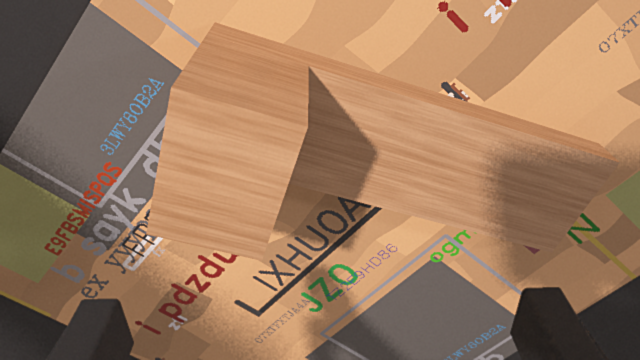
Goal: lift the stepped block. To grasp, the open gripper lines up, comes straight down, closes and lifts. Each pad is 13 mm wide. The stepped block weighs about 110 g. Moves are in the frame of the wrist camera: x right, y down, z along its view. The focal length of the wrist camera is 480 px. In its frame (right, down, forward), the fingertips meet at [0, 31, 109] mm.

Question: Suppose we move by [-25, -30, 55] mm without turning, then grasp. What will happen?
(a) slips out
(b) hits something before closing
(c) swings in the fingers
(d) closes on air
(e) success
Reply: e

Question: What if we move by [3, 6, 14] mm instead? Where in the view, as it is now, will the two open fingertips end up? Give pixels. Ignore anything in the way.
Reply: [163, 330] and [506, 321]

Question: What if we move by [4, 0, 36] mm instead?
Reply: [189, 286] and [479, 278]

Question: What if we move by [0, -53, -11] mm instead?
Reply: [106, 76] and [537, 66]

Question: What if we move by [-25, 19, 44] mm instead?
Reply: [104, 340] and [380, 333]

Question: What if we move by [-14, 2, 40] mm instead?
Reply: [135, 289] and [419, 282]

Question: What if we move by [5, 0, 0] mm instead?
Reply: [151, 321] and [538, 311]

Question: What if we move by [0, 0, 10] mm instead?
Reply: [144, 309] and [498, 300]

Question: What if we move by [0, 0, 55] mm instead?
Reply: [192, 273] and [449, 267]
